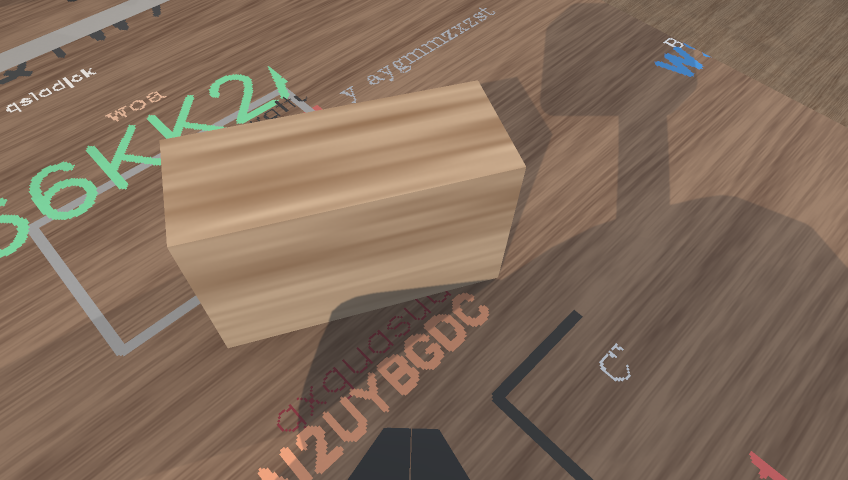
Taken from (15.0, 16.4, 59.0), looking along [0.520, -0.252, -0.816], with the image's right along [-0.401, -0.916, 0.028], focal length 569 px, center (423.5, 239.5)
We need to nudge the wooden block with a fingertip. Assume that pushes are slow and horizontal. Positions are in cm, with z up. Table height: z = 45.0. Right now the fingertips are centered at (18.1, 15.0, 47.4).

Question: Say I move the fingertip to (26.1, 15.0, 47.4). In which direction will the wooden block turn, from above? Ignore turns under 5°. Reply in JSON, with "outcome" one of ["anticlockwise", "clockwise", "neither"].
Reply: {"outcome": "clockwise"}
